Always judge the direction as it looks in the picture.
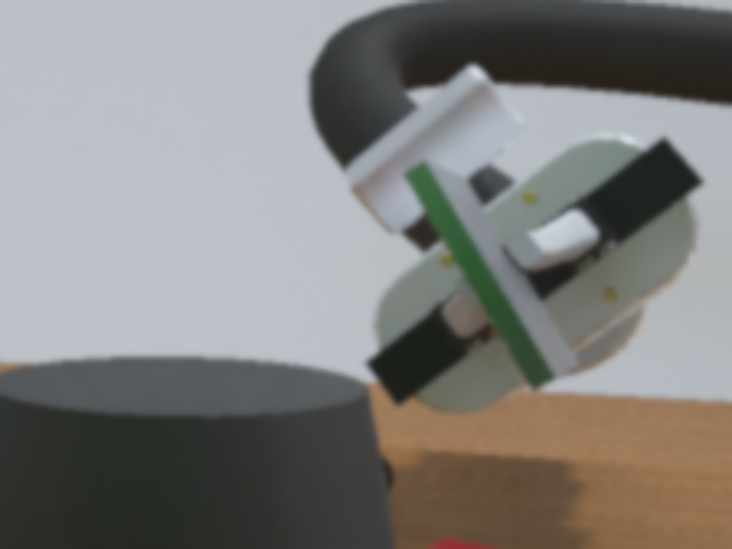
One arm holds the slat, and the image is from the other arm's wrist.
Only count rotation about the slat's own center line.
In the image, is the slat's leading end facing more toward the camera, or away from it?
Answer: Toward
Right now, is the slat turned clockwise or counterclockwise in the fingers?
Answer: Clockwise
